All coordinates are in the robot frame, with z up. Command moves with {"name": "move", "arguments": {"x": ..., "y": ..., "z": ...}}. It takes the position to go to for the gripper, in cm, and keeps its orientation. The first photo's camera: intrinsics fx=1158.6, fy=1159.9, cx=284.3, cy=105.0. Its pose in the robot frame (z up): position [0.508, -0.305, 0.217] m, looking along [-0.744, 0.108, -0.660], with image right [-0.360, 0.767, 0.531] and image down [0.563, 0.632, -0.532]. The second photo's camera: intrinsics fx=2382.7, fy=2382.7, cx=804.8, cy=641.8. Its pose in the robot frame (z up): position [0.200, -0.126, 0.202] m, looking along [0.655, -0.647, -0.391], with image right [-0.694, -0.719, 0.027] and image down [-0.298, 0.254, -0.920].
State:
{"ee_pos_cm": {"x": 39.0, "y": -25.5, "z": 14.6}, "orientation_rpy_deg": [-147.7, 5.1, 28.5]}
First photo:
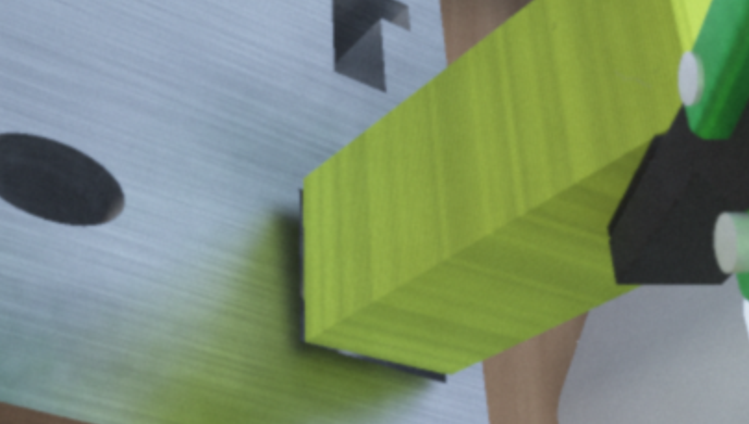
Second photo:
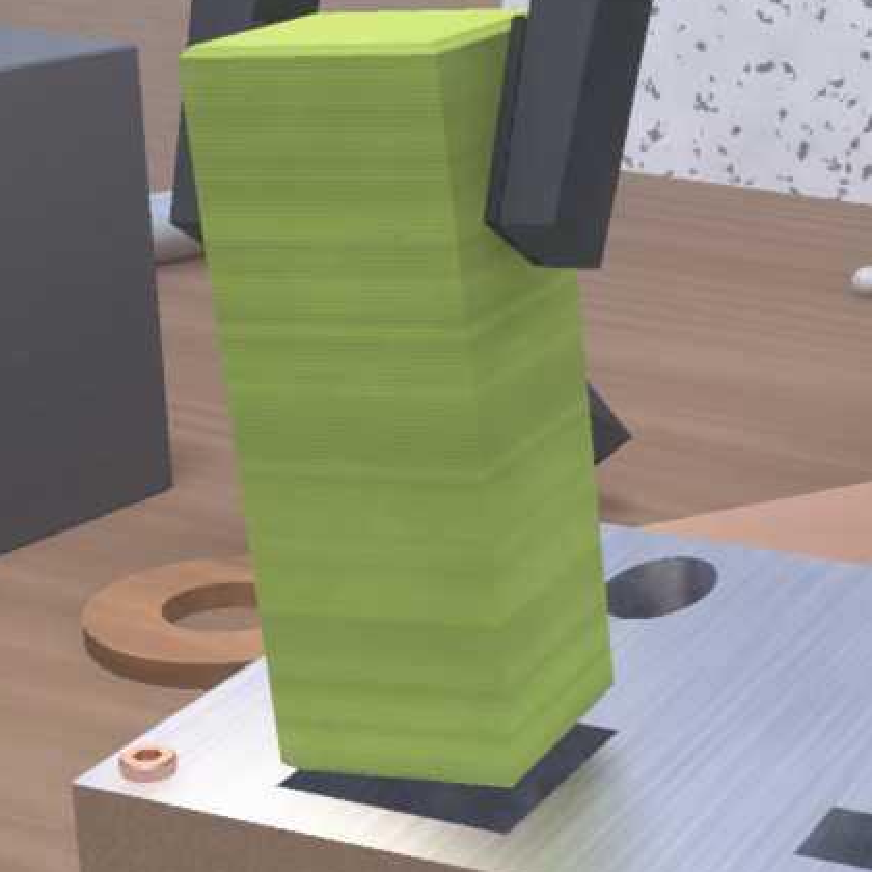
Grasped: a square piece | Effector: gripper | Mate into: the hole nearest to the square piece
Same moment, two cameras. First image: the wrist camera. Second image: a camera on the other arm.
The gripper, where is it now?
{"x": 39.0, "y": -25.5, "z": 14.6}
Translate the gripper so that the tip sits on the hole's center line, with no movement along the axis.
{"name": "move", "arguments": {"x": 38.9, "y": -25.4, "z": 14.6}}
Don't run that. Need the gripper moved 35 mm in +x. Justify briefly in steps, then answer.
Now at {"x": 39.0, "y": -25.5, "z": 14.6}
Move by {"x": 3.5, "y": 0.0, "z": 0.0}
x: 39.0 + 3.5 = 42.5
y: -25.5 + 0.0 = -25.5
z: 14.6 + 0.0 = 14.6
Answer: {"name": "move", "arguments": {"x": 42.5, "y": -25.5, "z": 14.6}}
